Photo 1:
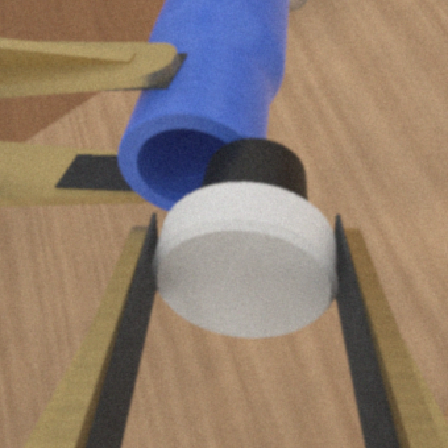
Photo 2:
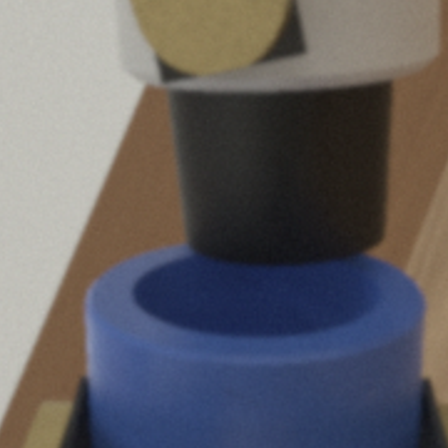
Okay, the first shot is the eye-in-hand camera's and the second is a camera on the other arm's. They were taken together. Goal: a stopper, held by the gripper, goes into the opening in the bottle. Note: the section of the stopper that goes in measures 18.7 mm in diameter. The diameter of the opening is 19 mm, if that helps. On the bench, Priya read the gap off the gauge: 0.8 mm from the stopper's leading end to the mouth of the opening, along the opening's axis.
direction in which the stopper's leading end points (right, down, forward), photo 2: [0.04, 0.96, 0.28]
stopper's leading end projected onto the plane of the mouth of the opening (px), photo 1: [256, 174]
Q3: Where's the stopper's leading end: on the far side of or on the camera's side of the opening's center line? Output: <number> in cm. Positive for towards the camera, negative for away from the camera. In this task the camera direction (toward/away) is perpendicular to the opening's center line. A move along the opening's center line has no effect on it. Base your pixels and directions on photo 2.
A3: -1.1
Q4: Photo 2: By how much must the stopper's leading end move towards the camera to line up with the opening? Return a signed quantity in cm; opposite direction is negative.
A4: 1.1
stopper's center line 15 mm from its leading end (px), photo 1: [248, 243]
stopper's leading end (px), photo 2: [285, 234]
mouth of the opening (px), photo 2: [256, 288]
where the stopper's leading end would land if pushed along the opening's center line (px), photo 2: [285, 242]
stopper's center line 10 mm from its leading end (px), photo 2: [281, 121]
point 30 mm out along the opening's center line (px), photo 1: [152, 326]
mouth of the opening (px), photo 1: [190, 170]
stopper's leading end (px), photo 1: [256, 177]
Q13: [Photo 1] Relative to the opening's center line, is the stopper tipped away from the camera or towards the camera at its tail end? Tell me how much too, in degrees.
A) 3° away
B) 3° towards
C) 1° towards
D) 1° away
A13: B
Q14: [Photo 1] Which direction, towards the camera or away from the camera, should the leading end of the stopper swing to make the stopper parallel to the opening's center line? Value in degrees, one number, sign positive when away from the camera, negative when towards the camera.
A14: -3
